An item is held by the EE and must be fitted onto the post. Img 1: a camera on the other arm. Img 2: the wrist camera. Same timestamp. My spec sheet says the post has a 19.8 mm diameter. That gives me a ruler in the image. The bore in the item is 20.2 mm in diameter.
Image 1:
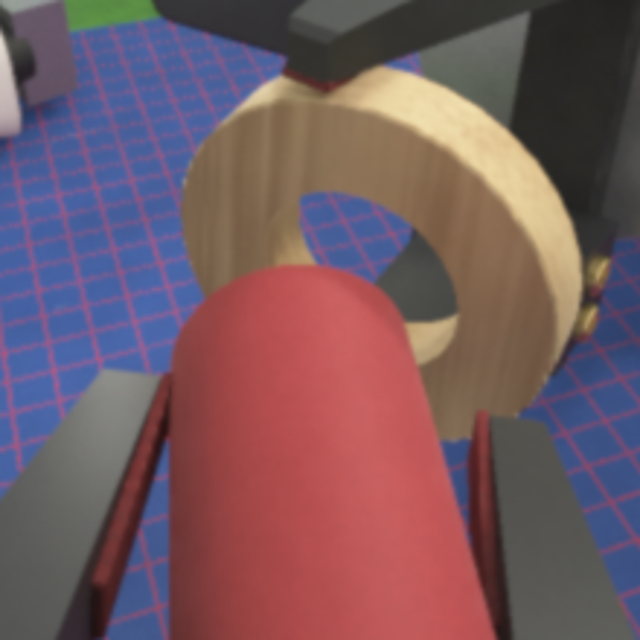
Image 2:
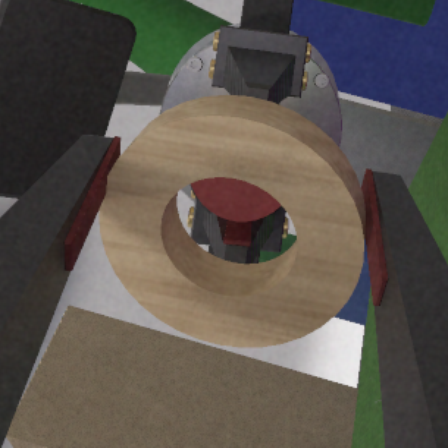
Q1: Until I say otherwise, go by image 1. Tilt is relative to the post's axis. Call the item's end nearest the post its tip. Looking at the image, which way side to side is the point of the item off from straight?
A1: Left
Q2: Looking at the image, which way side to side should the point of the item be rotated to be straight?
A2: Right
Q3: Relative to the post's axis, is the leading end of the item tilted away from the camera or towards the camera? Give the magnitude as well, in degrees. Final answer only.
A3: Away, 0.7°
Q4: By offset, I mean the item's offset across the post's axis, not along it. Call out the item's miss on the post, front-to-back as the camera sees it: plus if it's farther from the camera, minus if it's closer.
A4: +2.1 mm
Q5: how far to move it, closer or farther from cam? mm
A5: closer, 2.1 mm
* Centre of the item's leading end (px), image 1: (357, 283)
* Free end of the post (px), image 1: (292, 364)
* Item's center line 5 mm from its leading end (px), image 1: (380, 252)
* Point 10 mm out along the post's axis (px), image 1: (282, 294)
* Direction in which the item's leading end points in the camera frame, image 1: [-0.39, 0.48, -0.79]
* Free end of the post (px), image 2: (244, 163)
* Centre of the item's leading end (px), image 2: (239, 209)
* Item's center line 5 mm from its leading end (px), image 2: (231, 229)
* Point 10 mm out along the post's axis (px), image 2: (244, 162)
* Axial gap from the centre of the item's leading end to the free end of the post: 0.0121 m
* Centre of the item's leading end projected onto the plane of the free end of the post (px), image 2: (239, 205)
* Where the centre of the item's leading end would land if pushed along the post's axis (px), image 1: (377, 365)
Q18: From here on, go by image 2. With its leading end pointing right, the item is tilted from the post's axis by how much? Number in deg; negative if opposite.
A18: 12.4
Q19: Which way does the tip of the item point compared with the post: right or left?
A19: Right
